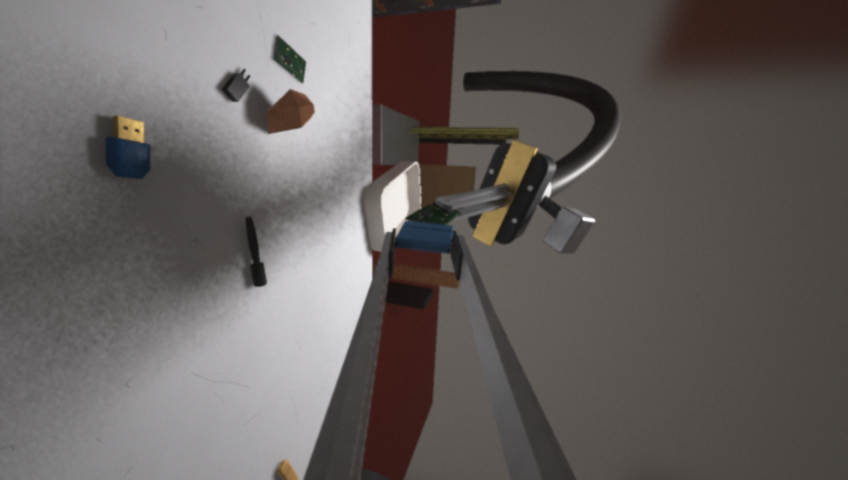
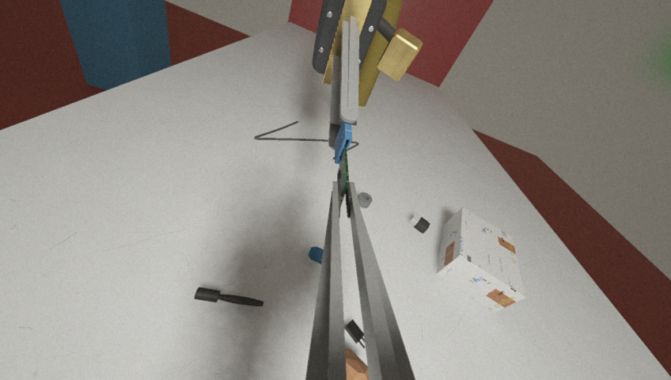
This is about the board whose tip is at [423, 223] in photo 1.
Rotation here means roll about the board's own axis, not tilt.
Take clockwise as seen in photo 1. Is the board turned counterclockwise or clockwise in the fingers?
Counterclockwise
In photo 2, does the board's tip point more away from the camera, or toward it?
Away
